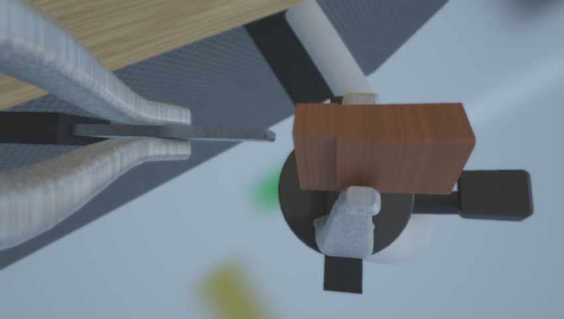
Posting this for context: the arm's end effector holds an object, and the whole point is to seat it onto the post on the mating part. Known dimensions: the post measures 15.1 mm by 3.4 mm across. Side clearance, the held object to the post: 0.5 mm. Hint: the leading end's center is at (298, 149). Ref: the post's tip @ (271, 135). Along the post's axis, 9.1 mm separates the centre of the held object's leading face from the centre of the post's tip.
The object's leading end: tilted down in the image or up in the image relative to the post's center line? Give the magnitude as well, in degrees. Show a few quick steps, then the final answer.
Leading end at (298, 149)
30 mm back along its center line: (419, 150)
If it were straight, that would be at (418, 152)
The difference has a component of 2.7 px up in the image
At about 4.04 px/mm, that's 2.7 / 4.04 = 0.7 mm
Its back end leans asin(0.7 / 30) = 1° that way, so its leading end points down in the image
Final answer: 1° down

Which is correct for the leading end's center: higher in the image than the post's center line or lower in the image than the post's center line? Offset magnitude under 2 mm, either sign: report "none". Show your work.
Leading end at (298, 149), post at (271, 135)
Gap along the axis ≈ 9.1 mm
Pushed straight on, it lands at (264, 148)
Its miss has a component of 13.1 px down in the image
Scale that way ≈ 3.52 px/mm
Offset = 13.1 / 3.52 = 3.7 mm
Final answer: lower

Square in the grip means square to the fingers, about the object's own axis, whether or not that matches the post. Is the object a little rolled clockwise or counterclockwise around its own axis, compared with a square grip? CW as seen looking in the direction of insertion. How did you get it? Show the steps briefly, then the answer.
Across its leading end, its midline runs from (296, 165) to (300, 134)
Square in the fingers, that would run from (297, 169) to (299, 129)
So it's rolled about 27° clockwise
Final answer: clockwise

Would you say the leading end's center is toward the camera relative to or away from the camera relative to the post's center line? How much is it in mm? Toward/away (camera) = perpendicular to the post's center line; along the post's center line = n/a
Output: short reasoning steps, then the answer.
Leading end at (298, 149), post at (271, 135)
Gap along the axis ≈ 9.1 mm
Pushed straight on, it lands at (264, 148)
Its miss has a component of 6.9 px toward the camera
Scale that way ≈ 0.7 px/mm
Offset = 6.9 / 0.7 = 9.9 mm
Final answer: 9.9 mm toward

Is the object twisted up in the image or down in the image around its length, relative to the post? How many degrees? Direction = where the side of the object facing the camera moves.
41° up
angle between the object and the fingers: 92°
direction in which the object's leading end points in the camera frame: [-0.98, -0.01, 0.18]
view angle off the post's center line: 79°
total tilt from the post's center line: 2°
